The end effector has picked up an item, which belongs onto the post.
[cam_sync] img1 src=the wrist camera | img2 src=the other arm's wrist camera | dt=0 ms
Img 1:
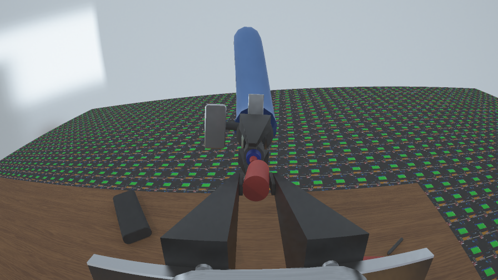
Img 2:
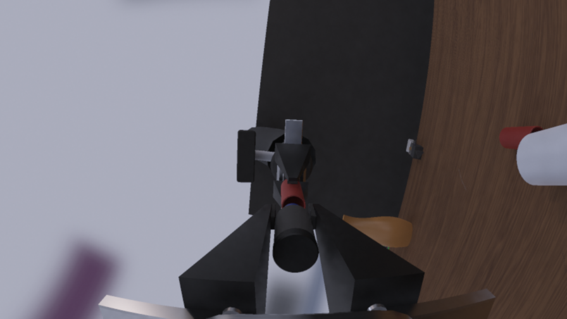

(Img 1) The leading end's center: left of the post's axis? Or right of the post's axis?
right

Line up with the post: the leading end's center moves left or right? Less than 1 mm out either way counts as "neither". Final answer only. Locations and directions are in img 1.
left

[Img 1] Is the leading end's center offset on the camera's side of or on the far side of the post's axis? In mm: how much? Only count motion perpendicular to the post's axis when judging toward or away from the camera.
far side, 1.6 mm

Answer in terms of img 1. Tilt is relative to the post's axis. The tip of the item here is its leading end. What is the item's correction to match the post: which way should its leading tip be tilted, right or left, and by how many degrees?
Left, 2 degrees

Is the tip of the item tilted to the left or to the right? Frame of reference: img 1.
The tip is tilted to the right.
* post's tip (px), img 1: (253, 162)
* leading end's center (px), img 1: (258, 170)
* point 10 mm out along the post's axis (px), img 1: (252, 165)
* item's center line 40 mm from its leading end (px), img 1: (255, 188)
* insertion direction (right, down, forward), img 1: [0.04, -0.17, 0.99]
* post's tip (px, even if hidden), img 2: (291, 208)
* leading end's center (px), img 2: (293, 206)
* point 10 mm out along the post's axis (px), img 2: (291, 203)
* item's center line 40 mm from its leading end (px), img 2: (291, 188)
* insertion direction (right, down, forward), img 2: [0.00, 0.17, -0.99]
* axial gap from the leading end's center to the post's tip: 16.0 mm
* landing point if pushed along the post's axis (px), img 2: (294, 214)
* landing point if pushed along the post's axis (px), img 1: (258, 164)
